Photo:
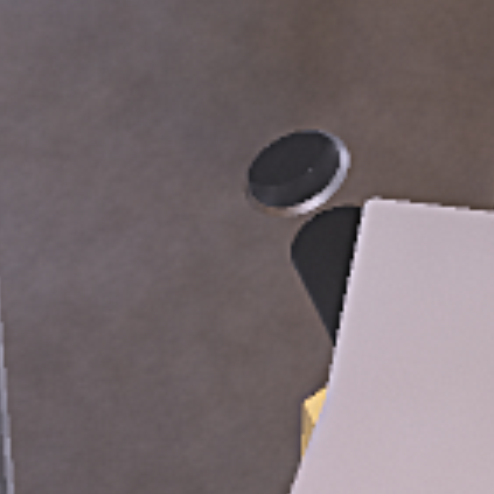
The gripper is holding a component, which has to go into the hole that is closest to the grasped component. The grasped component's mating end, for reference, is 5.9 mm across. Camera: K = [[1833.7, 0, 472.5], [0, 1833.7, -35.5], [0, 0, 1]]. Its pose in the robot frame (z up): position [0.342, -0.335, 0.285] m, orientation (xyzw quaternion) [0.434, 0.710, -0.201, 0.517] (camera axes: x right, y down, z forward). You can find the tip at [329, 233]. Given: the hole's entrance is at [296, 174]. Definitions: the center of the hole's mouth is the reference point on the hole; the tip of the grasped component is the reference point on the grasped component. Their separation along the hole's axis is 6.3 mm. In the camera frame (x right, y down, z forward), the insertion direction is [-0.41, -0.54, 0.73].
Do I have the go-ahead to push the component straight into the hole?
Yes. It's lined up and straight, so guide it straight in.

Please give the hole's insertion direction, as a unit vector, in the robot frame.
[0.00, -1.00, 0.00]

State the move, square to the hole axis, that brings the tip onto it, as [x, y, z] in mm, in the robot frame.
[0.2, 0.0, 0.0]

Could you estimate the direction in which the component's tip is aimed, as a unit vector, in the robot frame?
[0.00, -1.00, 0.00]
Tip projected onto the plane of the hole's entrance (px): [296, 171]
